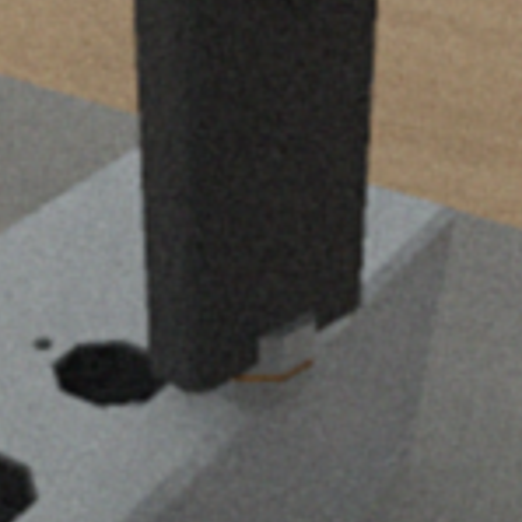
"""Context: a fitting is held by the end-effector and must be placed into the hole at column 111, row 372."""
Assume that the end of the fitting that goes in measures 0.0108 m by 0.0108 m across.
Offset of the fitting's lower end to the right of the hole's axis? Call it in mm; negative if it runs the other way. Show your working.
Leading end at x=257, y=383, hole at x=111, y=372
Gap along the axis ≈ 0.5 mm
Pushed straight in, it lands at x=256, y=387
Its miss has a component of 146.2 px right
Scale that way ≈ 9.74 px/mm
Offset = 146.2 / 9.74 = 15.0 mm
Final answer: 15.0
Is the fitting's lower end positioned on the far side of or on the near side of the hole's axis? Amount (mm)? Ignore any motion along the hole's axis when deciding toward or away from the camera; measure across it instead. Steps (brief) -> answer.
Leading end at x=257, y=383, hole at x=111, y=372
Gap along the axis ≈ 0.5 mm
Pushed straight in, it lands at x=256, y=387
Its miss has a component of 4.1 px to the near side
Scale that way ≈ 5.46 px/mm
Offset = 4.1 / 5.46 = 0.8 mm
Final answer: 0.8 mm to the near side
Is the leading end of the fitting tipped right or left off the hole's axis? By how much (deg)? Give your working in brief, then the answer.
Leading end at x=257, y=383
30 mm back along its center line: x=259, y=109
If it were straight, that would be at x=286, y=109
The difference has a component of 26.9 px left
At about 11.26 px/mm, that's 26.9 / 11.26 = 2.4 mm
Its tail end leans asin(2.4 / 30) = 5° that way, so its leading end points right
Final answer: 5° right
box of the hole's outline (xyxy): [56, 342, 166, 404]
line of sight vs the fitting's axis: 55°
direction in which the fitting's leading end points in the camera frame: [0.09, 0.85, 0.52]
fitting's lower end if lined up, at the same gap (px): x=111, y=368
